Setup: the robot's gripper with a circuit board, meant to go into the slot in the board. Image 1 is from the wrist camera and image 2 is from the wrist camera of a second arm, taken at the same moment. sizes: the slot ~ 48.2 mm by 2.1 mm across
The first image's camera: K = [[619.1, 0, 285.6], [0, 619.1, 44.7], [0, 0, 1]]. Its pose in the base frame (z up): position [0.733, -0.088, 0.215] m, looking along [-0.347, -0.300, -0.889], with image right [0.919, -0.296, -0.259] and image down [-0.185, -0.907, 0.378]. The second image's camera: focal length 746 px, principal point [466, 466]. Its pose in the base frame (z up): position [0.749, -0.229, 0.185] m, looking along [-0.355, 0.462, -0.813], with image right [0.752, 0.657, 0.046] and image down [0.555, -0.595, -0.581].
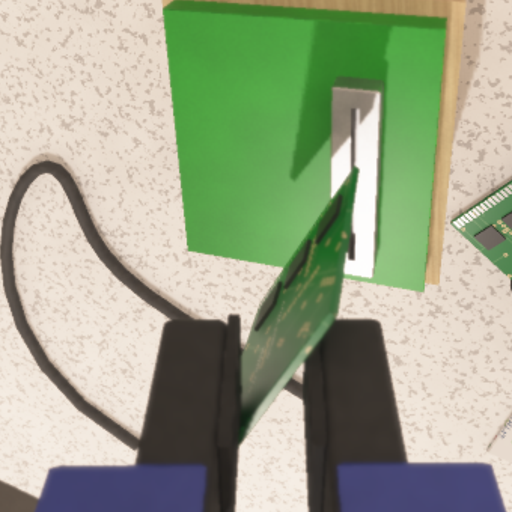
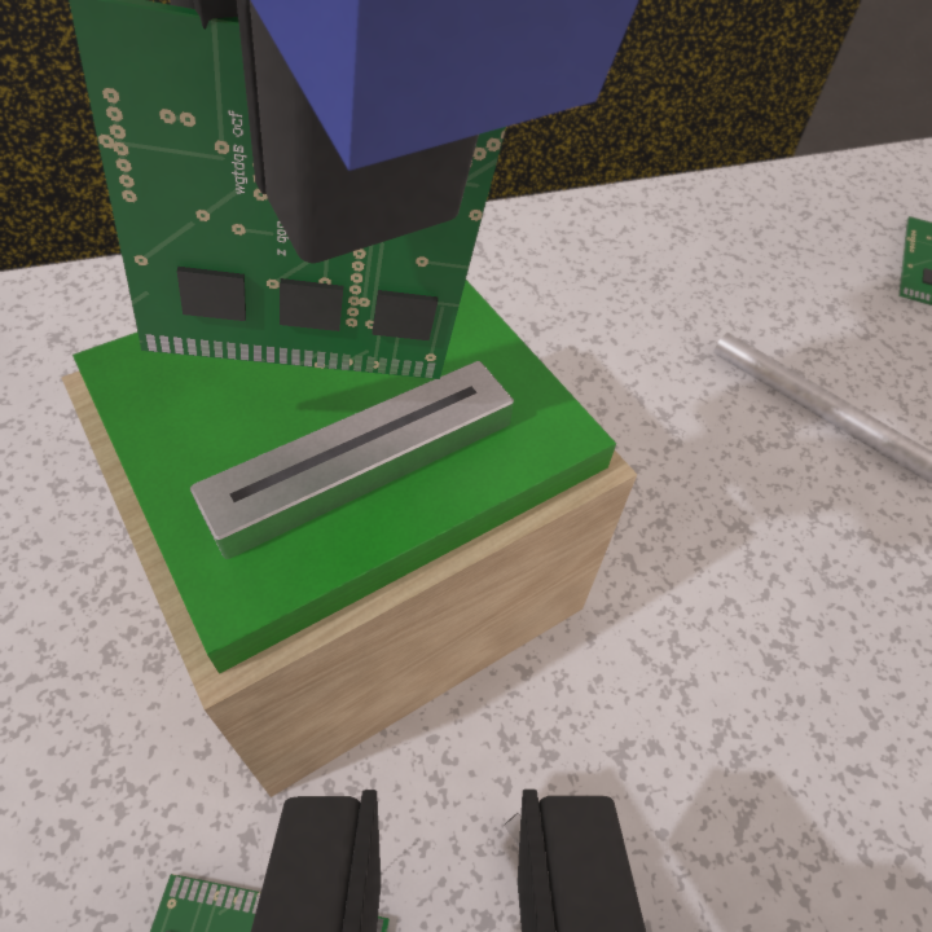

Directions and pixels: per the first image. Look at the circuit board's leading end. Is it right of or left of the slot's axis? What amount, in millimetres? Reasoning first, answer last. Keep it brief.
Leading end at [307, 238], slot at [353, 189]
Gap along the axis ≈ 14.8 mm
Pushed straight in, it lands at [320, 202]
Its miss has a component of 27.7 px left
Scale that way ≈ 3.77 px/mm
Offset = 27.7 / 3.77 = 7.3 mm
Final answer: left, 7.3 mm
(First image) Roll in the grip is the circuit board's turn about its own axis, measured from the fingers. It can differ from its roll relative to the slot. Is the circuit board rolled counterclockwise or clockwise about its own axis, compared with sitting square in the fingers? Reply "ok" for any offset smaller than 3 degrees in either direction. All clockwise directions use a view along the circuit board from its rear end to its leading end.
clockwise
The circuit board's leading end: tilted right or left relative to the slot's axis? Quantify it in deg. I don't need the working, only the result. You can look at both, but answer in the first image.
left, 3 degrees
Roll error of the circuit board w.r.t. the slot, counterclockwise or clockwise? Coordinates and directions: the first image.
clockwise
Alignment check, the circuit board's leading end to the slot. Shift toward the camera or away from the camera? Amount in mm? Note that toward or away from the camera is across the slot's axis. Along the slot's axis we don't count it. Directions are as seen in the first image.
toward, 7.9 mm
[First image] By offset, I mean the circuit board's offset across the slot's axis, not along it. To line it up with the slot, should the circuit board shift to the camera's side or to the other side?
the camera's side
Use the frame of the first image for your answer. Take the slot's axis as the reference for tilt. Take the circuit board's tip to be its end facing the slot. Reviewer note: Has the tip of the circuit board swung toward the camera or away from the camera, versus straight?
The tip has swung 9° away from the camera.
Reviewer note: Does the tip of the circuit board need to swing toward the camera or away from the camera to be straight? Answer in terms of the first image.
The tip needs to swing 9° toward the camera.
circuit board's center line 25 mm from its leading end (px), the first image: [290, 303]
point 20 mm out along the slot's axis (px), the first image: [339, 238]
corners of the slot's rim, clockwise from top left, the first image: [351, 108], [359, 109], [355, 261], [347, 260]
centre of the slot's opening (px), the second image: [360, 440]
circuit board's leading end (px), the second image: [296, 362]
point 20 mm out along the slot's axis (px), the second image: [351, 362]
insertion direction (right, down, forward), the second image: [-0.05, 0.58, 0.81]
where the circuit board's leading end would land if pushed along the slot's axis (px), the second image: [308, 419]
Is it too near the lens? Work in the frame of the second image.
No
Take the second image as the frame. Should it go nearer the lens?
Yes
